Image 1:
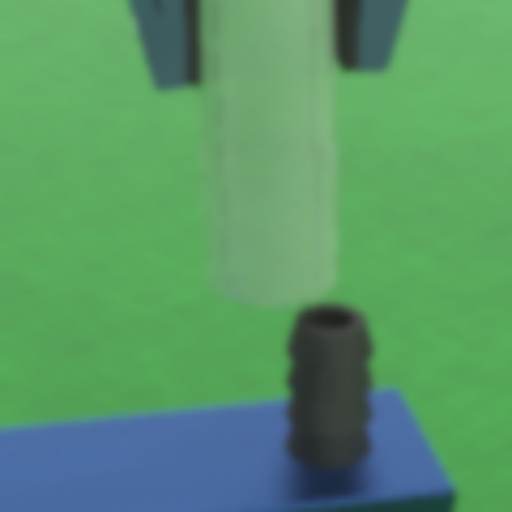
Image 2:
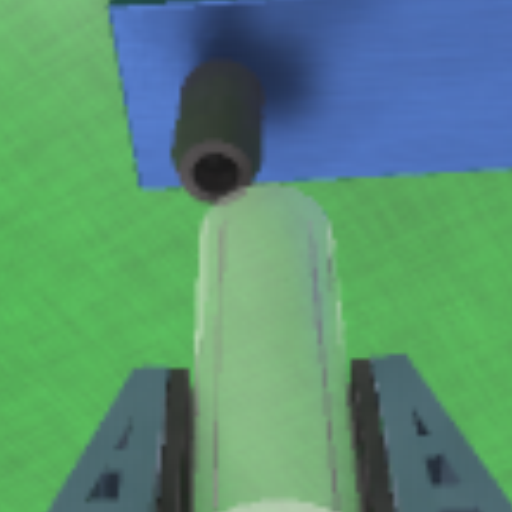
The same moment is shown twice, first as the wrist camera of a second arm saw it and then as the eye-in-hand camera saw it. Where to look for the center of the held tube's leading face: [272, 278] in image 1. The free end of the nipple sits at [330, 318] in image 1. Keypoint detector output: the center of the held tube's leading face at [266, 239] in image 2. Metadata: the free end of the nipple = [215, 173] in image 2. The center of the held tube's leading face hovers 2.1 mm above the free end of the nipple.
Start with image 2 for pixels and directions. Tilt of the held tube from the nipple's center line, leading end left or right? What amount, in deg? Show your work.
Leading end at [266, 239]
30 mm back along its center line: [271, 393]
If it were straight, that would be at [263, 394]
The difference has a component of 8.5 px right
At about 8.73 px/mm, that's 8.5 / 8.73 = 1.0 mm
Its tail end leans asin(1.0 / 30) = 2° that way, so its leading end points left
Final answer: Left, 2°
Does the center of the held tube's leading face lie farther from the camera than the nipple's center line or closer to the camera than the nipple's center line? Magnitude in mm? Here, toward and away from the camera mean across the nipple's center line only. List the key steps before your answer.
Image 2: leading end at [266, 239], nipple at [215, 173]
Image 1: leading end at [272, 278], nipple at [330, 318]
Let g be the gap along the axis, d the offset away from image 2's camera, and s the offset to the right in image 2
s ≈ 7.2 mm
In image 2 it looks 8.0 mm out along the axis: 0.53 g + 0.84 d - 0.04 s = 8.0
In image 1 it looks 5.3 mm out along the axis: 0.89 g + 0.45 d - 0.06 s = 5.3
Solving: g = 2.1 mm, d = 8.5 mm
Final answer: Farther, 8.5 mm
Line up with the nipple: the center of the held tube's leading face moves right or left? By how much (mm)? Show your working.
Leading end at [266, 239], nipple at [215, 173]
Gap along the axis ≈ 2.1 mm
Pushed straight on, it lands at [266, 230]
Its miss has a component of 53.4 px right
Scale that way ≈ 7.43 px/mm
Offset = 53.4 / 7.43 = 7.2 mm
Final answer: Left, 7.2 mm
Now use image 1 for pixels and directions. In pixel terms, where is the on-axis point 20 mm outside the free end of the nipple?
[333, 180]
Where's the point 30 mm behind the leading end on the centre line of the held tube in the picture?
[265, 68]
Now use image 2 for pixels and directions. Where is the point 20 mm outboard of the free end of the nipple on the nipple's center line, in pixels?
[207, 266]
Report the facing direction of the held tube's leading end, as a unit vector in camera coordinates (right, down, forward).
[-0.02, -0.66, 0.75]
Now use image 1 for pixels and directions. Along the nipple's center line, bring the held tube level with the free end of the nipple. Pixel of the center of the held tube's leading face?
[272, 292]
